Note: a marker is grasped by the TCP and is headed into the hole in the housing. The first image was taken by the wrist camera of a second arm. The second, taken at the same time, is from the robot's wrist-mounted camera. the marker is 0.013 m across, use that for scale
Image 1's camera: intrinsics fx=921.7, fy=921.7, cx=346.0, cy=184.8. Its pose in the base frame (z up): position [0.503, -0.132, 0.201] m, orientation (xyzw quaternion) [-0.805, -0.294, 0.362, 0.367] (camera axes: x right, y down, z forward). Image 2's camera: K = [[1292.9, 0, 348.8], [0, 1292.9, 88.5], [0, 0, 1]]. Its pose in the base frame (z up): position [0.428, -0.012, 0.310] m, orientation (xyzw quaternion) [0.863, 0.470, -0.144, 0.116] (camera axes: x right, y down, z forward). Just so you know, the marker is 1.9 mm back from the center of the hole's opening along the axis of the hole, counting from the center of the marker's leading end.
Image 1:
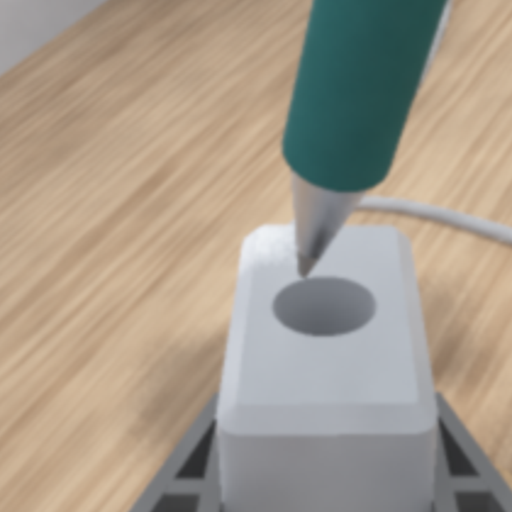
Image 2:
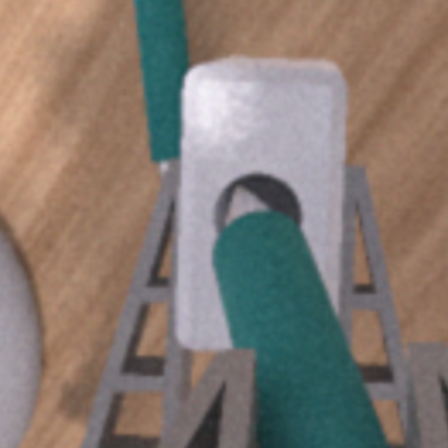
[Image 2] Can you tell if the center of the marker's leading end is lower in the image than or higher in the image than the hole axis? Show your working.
Leading end at (239, 189), hole at (257, 217)
Gap along the axis ≈ 1.9 mm
Pushed straight in, it lands at (240, 188)
Its miss has a component of 29.2 px up in the image
Scale that way ≈ 6.59 px/mm
Offset = 29.2 / 6.59 = 4.4 mm
Final answer: Higher

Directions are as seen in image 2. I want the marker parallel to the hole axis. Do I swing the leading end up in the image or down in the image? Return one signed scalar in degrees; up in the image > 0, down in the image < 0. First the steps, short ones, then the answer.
Leading end at (239, 189)
50 mm back along its center line: (295, 365)
If it were straight, that would be at (210, 244)
The difference has a component of 126.2 px down in the image
At about 8.83 px/mm, that's 126.2 / 8.83 = 14.3 mm
Its tail end leans asin(14.3 / 50) = 17° that way, so its leading end points up in the image
Final answer: -17

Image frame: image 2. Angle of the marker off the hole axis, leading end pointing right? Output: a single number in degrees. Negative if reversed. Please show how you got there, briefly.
Leading end at (239, 189)
50 mm back along its center line: (295, 365)
If it were straight, that would be at (210, 244)
The difference has a component of 82.9 px right
At about 8.92 px/mm, that's 82.9 / 8.92 = 9.3 mm
Its tail end leans asin(9.3 / 50) = 11° that way, so its leading end points left
Final answer: -11
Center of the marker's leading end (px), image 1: (303, 274)
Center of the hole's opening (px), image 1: (324, 304)
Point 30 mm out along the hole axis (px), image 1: (323, 85)
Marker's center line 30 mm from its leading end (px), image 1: (352, 98)
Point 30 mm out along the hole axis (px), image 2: (246, 250)
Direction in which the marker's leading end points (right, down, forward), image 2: [-0.21, -0.33, 0.92]
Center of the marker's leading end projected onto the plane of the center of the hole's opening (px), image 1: (303, 286)
